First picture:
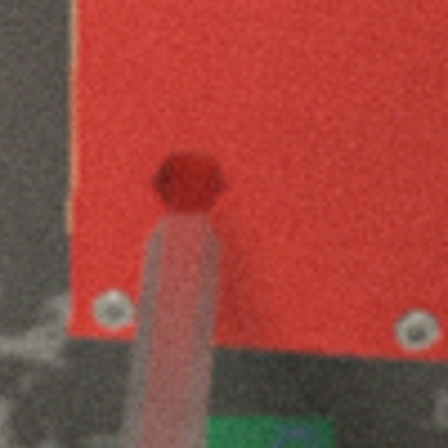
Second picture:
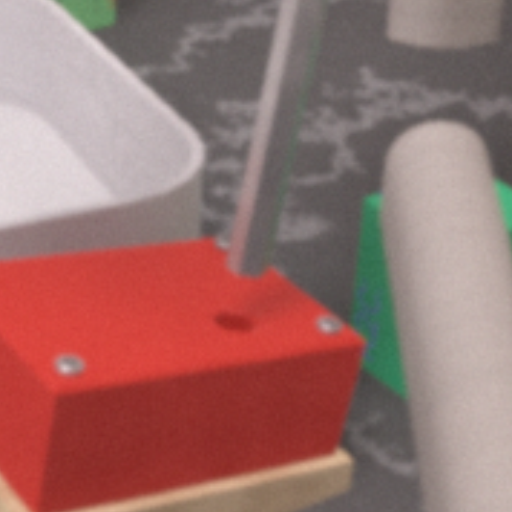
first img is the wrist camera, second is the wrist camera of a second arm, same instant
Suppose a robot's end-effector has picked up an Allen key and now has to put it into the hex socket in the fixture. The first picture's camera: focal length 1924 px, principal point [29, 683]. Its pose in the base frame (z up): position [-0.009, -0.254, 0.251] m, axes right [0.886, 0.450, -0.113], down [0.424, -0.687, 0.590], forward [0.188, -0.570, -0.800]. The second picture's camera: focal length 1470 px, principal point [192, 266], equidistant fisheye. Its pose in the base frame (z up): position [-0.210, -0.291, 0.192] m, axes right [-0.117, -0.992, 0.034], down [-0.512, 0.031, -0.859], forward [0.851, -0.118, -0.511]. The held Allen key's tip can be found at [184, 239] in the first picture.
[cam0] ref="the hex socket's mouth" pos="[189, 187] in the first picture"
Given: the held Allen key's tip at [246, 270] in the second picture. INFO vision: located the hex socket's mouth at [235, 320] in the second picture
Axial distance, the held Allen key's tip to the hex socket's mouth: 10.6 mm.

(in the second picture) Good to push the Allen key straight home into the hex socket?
Yes. It's lined up and straight, so push it straight in.
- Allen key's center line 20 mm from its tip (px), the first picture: [172, 348]
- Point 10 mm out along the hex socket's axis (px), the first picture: [184, 236]
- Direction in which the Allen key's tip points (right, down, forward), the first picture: [0.11, -0.72, 0.68]
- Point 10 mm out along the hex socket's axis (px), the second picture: [245, 273]
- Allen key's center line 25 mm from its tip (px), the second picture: [273, 148]
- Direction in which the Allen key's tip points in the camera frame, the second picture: [-0.18, 0.89, 0.42]
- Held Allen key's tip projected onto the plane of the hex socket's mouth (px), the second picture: [235, 319]
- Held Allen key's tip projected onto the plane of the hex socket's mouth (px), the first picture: [189, 187]
